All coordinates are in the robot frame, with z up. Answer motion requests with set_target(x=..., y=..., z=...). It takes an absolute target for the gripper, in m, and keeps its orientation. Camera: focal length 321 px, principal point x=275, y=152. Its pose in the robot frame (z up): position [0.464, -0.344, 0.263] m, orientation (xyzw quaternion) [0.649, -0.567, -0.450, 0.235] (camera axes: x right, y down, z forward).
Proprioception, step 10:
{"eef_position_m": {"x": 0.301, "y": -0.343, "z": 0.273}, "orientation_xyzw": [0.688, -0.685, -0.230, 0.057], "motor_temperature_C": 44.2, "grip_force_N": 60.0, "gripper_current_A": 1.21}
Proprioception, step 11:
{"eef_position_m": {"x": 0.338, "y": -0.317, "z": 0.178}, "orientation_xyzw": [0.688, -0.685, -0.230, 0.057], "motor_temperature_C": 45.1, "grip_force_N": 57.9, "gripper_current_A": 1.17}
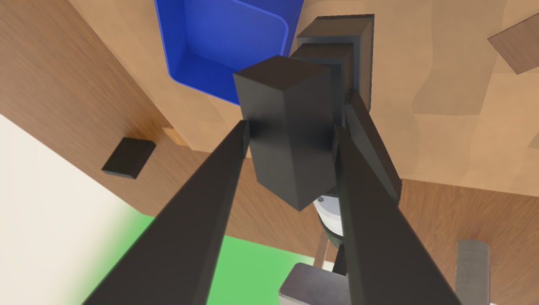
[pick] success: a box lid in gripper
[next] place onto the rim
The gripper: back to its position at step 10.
set_target(x=0.301, y=-0.343, z=0.273)
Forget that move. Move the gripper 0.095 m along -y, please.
set_target(x=0.338, y=-0.412, z=0.178)
